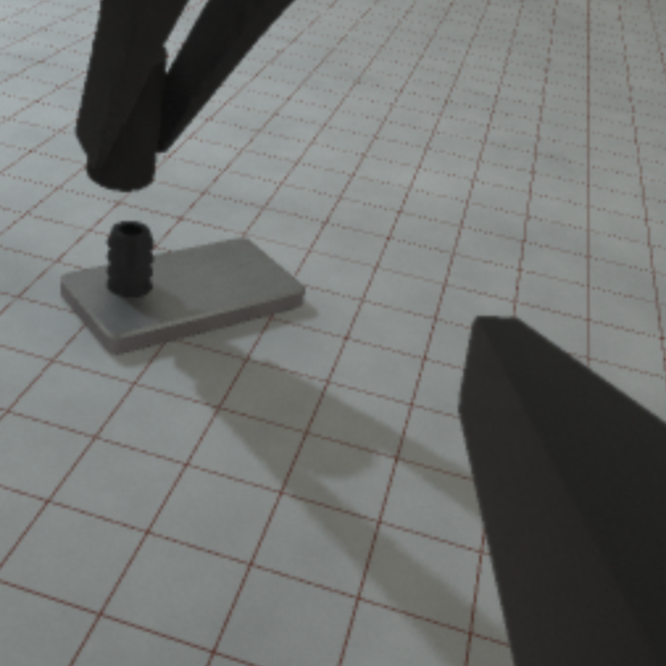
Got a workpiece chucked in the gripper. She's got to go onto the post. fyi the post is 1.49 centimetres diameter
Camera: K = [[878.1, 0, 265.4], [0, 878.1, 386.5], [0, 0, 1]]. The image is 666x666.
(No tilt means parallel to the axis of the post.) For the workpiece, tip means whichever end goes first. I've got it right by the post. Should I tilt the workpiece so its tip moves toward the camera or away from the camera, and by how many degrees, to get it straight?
Tip toward the camera, 8°
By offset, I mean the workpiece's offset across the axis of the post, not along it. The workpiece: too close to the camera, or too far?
Too far
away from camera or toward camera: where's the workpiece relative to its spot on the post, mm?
away from camera, 5 mm
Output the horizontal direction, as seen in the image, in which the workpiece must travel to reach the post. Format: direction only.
right
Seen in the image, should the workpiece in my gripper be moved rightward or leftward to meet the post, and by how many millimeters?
Rightward, 4 mm
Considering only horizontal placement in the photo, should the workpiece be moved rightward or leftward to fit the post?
It should be moved rightward.
